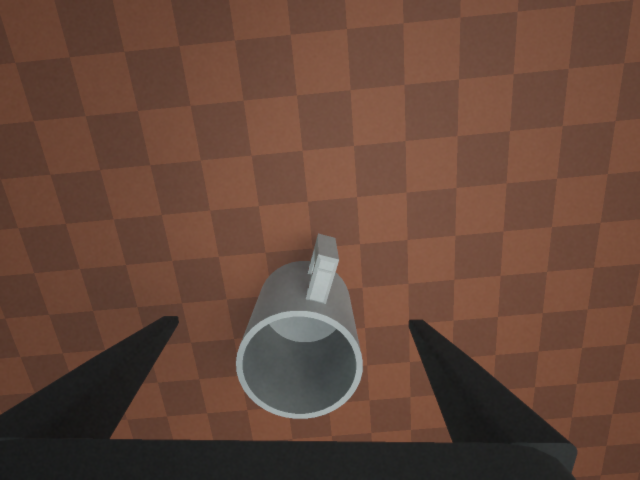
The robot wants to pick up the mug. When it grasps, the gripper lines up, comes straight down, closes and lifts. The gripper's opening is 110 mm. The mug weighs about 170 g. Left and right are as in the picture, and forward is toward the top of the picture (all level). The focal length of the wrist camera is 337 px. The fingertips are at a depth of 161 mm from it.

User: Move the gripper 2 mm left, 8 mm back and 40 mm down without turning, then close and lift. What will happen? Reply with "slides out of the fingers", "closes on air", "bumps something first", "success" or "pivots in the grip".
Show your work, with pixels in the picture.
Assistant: Open fingertips: [203, 297] and [387, 300]
Their height above the table: 56 mm
Way in: clear.
The fingers overlap it by 22 mm from their tips.
Width at the pads: 41 mm
Once gripped, the pads press on it head-on.
Weight: about 170 g
Center of mass: [305, 318], 26 mm horizontally from the middle of where it's gripped
The pads can hold that.
Answer: success

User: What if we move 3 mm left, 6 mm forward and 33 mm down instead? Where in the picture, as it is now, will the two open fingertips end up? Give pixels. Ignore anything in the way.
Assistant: [195, 281] and [389, 284]

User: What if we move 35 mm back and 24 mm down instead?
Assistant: [202, 352] and [393, 355]

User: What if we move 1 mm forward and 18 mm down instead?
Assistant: [192, 301] and [399, 304]

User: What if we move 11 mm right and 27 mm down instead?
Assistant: [217, 295] and [415, 298]

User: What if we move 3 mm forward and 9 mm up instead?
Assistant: [169, 323] and [413, 327]

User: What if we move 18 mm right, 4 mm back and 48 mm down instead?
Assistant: [239, 285] and [416, 288]

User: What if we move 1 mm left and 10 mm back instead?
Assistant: [178, 337] and [404, 340]

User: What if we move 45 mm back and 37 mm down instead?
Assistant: [210, 354] and [387, 356]
